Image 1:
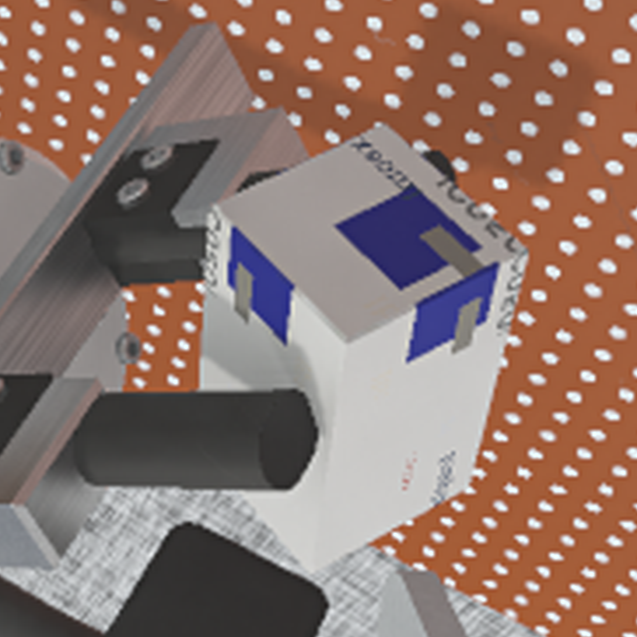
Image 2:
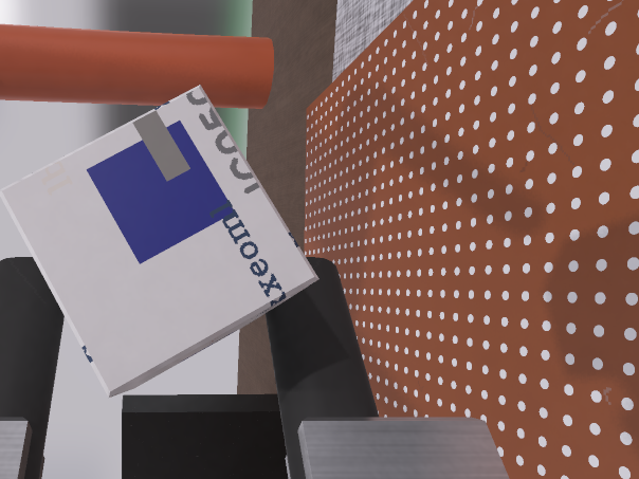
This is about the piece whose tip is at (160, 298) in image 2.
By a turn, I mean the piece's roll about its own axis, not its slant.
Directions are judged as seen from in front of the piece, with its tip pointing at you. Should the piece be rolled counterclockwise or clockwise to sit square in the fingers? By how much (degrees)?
29 degrees counterclockwise

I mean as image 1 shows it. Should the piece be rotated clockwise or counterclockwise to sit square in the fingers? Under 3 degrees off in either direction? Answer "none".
counterclockwise

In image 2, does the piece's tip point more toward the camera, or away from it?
away
